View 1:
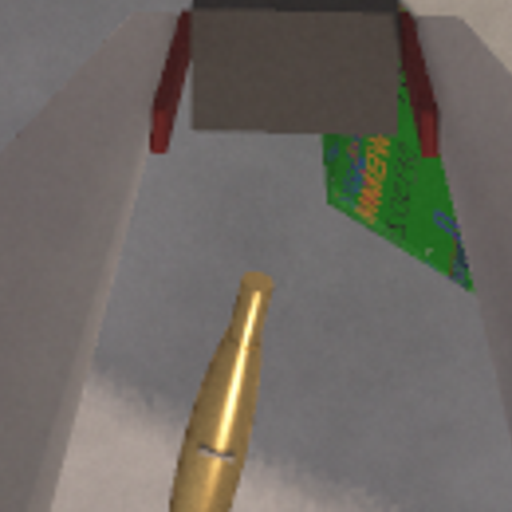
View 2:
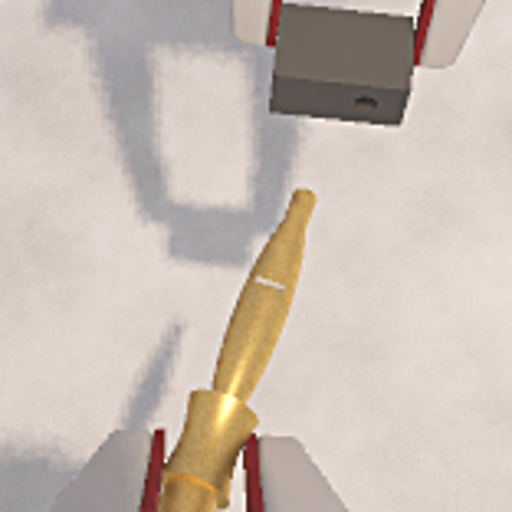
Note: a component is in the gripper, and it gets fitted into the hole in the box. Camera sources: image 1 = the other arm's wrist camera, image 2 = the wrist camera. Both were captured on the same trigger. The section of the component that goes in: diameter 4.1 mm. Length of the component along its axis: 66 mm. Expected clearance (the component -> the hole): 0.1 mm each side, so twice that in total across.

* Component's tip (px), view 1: [258, 281]
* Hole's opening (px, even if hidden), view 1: [336, 107]
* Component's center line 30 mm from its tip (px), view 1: [200, 501]
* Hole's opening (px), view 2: [365, 103]
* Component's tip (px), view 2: [305, 195]
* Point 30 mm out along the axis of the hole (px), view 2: [357, 256]
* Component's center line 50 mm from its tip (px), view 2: [199, 472]
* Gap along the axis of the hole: 21.7 mm
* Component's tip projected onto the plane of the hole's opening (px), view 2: [314, 87]
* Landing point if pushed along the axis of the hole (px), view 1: [257, 121]
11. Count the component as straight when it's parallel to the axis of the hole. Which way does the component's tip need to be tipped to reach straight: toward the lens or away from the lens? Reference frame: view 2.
Toward the lens, by 7°.
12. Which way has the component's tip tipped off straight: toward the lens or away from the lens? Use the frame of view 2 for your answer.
Away from the lens, by 7°.
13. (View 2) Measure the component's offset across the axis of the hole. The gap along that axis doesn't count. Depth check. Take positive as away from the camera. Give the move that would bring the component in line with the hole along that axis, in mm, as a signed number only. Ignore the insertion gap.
+4.1
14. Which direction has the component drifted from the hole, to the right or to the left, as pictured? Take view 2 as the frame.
It has drifted to the left.
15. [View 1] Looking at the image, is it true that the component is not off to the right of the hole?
Yes
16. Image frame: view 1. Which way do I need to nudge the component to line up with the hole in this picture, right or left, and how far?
Right, 9.6 mm
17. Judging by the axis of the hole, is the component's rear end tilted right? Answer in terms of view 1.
No
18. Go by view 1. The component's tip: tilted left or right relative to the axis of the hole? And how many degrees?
Right, 14°
